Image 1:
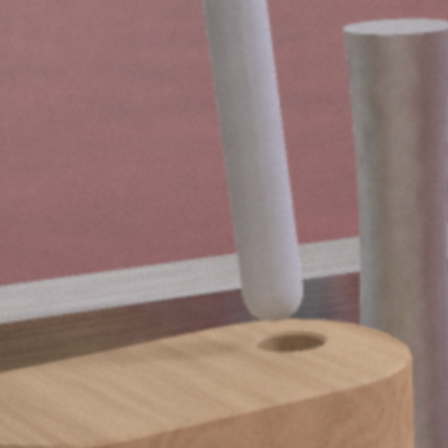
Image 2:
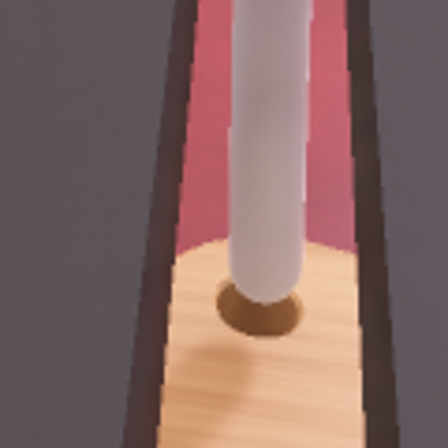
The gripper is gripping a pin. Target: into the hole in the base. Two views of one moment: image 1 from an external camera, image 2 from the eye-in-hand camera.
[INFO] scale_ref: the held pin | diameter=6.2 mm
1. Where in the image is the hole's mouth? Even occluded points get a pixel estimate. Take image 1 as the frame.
[290, 341]
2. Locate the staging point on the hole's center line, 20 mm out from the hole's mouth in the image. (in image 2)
[299, 102]
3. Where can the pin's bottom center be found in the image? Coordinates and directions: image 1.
[276, 320]
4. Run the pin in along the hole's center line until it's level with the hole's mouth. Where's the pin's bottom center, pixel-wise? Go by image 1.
[277, 344]
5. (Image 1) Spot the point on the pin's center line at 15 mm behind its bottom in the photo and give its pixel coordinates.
[256, 172]
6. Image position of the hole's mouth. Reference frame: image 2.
[258, 305]
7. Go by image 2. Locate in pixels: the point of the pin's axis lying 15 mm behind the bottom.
[268, 138]
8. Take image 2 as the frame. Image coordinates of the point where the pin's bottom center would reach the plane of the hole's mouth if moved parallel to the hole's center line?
[259, 318]
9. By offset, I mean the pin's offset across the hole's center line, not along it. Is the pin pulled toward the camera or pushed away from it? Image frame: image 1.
pulled
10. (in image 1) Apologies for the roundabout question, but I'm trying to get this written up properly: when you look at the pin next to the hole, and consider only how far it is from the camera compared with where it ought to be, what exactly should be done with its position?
Move it farther from the camera
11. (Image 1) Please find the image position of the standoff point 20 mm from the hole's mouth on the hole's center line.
[280, 146]
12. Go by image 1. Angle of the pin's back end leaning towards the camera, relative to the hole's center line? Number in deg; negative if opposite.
-7.3
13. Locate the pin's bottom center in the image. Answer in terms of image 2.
[264, 293]
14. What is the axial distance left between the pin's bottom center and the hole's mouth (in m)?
0.0025
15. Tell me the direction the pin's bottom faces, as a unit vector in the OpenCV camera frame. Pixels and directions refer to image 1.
[0.12, 0.95, 0.30]
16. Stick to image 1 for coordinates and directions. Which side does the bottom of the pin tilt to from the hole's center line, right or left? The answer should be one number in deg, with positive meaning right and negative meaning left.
4.6
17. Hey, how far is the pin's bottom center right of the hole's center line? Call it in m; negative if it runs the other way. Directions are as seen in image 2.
0.0003
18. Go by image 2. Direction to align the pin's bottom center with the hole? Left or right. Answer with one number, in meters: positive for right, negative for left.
-0.0003
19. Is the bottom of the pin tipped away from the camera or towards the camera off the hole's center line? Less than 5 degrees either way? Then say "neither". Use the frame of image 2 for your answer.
neither
